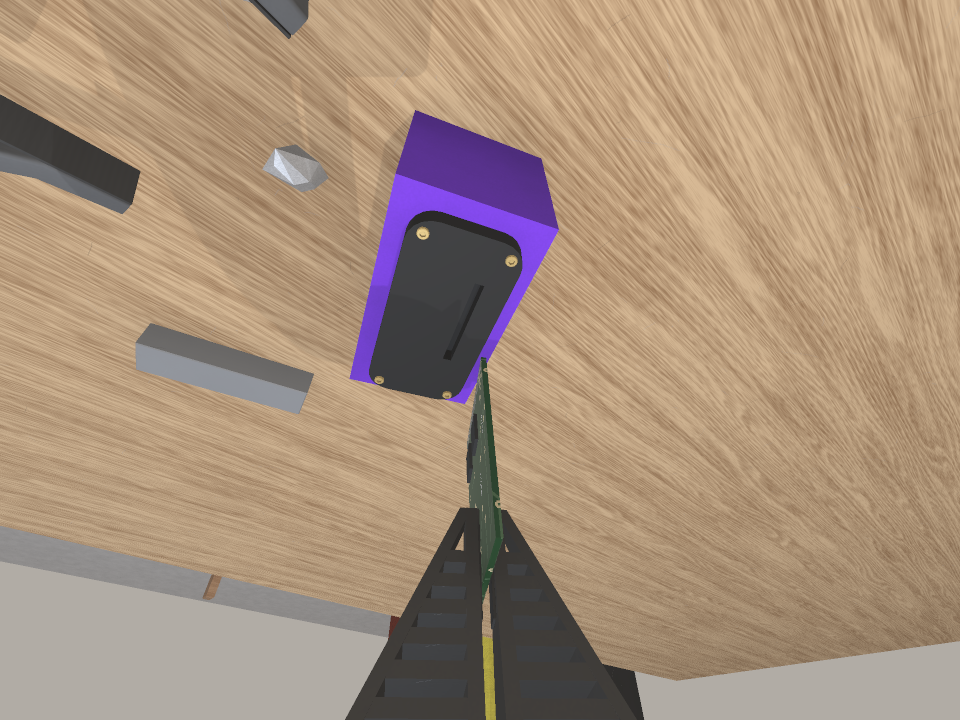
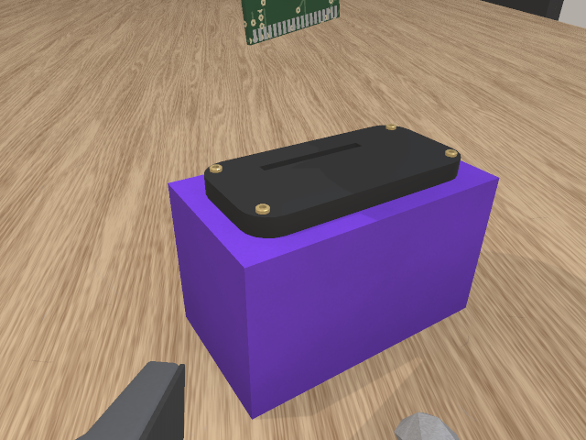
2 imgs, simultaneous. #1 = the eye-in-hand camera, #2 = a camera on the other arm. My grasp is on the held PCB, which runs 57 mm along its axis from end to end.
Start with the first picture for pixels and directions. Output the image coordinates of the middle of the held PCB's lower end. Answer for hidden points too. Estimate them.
x=475, y=403

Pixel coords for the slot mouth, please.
x=461, y=325

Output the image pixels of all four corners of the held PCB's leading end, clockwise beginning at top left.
x=480, y=357, x=486, y=357, x=471, y=441, x=467, y=441

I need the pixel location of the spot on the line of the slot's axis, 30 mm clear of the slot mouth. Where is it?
x=459, y=381

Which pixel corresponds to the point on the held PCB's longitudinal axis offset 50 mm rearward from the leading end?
x=484, y=553

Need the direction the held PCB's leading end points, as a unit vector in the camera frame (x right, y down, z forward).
[-0.06, -0.65, 0.76]

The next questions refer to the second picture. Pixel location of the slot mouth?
x=313, y=155

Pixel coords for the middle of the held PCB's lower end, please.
x=296, y=30

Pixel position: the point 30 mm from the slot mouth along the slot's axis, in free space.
x=316, y=70

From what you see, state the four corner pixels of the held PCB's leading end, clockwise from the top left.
x=247, y=45, x=335, y=17, x=339, y=17, x=250, y=45

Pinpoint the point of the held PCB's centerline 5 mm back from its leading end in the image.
x=295, y=13

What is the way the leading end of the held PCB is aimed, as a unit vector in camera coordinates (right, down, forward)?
[0.08, 0.83, 0.55]

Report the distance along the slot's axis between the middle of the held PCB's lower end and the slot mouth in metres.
0.042 m

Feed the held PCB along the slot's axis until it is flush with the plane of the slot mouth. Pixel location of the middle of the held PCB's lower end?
x=294, y=154

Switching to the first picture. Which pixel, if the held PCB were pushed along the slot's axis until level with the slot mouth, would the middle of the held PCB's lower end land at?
x=476, y=318

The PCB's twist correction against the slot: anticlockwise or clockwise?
The twist correction is clockwise.

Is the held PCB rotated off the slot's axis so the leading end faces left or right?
left

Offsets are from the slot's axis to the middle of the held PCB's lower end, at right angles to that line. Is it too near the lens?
Yes

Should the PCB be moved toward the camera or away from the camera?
away from the camera

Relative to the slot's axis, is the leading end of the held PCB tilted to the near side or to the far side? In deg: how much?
far side, 5°

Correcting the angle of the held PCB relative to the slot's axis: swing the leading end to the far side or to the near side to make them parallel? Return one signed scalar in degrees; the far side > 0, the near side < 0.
-5

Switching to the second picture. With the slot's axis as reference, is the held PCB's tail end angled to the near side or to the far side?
near side

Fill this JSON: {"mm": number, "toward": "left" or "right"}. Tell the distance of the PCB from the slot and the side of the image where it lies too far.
{"mm": 7, "toward": "left"}
